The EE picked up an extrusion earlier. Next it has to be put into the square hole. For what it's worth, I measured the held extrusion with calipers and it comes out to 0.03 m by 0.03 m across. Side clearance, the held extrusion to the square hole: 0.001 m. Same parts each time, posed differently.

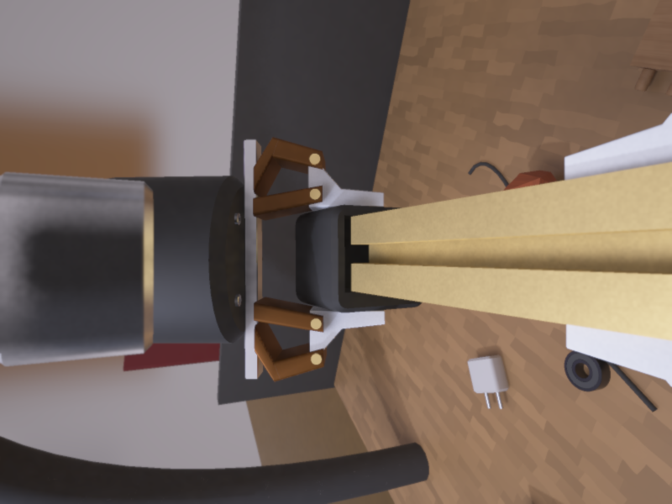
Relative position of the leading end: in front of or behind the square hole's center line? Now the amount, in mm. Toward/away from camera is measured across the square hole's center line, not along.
0.0 mm
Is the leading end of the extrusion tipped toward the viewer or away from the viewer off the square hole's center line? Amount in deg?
0°
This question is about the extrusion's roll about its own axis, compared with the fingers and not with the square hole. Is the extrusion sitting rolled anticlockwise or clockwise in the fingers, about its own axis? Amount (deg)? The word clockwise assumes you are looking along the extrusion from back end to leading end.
0°
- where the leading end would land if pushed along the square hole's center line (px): (377, 253)
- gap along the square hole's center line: 4.0 mm

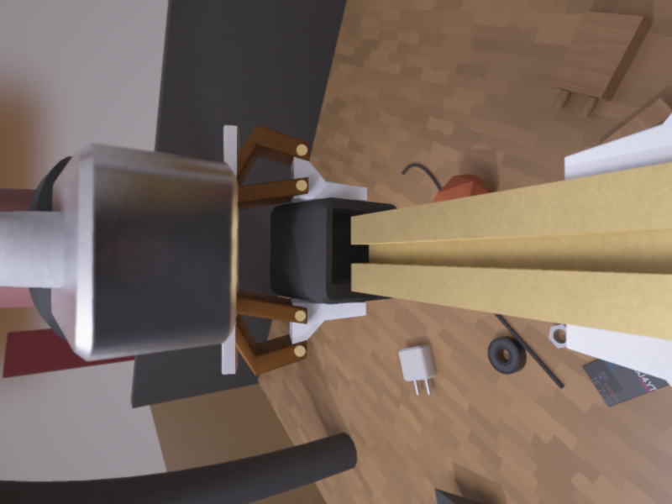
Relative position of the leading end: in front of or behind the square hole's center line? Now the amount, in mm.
behind, 1.7 mm
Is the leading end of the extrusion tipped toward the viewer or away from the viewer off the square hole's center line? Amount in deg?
away, 12°
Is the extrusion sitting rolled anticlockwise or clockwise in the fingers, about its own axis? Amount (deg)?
0°
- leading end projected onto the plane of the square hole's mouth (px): (363, 253)
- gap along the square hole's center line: 11.8 mm

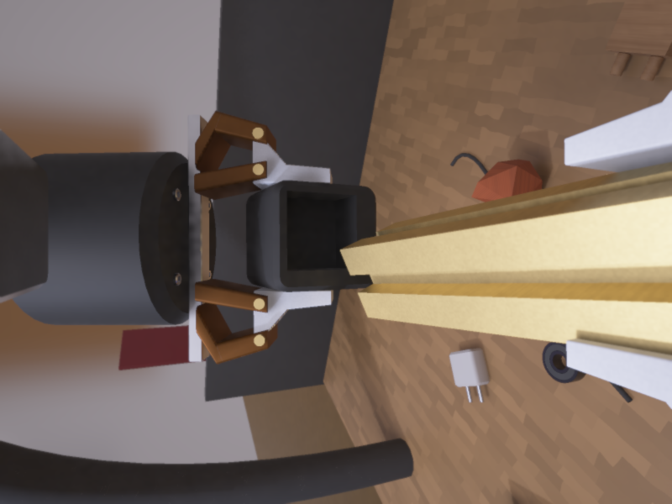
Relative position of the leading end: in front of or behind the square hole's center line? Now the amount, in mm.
behind, 22.5 mm
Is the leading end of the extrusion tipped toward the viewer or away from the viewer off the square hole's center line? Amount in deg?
0°
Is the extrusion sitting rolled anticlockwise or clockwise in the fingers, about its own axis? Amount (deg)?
anticlockwise, 23°
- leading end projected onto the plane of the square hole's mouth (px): (370, 267)
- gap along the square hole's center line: 9.0 mm
